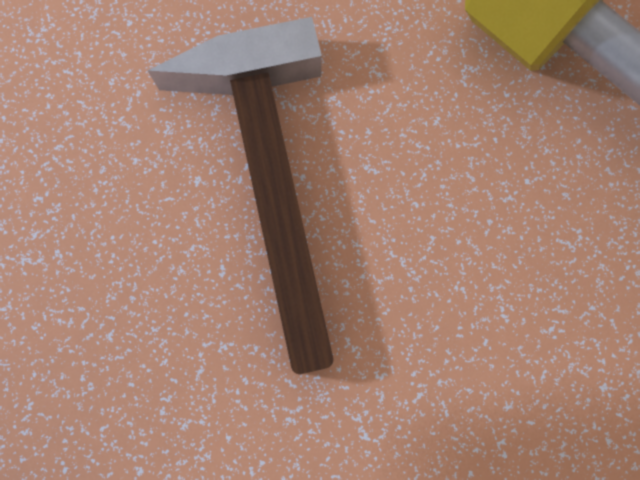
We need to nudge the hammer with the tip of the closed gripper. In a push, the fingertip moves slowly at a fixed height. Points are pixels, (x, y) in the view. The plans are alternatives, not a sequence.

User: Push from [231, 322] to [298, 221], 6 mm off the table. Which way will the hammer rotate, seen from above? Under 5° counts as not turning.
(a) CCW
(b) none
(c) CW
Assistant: a

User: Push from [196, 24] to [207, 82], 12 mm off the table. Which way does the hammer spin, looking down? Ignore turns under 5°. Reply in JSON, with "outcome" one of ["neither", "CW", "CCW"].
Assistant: {"outcome": "CCW"}

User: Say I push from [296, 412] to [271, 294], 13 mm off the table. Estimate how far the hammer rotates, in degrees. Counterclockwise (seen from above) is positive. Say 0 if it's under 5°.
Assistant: 0

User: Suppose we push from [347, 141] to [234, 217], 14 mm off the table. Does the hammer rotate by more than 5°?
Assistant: Yes.

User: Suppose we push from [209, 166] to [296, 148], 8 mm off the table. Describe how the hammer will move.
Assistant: It slides, and turns counterclockwise by about 40° (seen from above).

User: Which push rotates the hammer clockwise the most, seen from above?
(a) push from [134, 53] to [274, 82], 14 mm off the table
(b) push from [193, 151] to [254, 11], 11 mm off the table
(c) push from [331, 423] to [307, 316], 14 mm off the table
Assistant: (b)
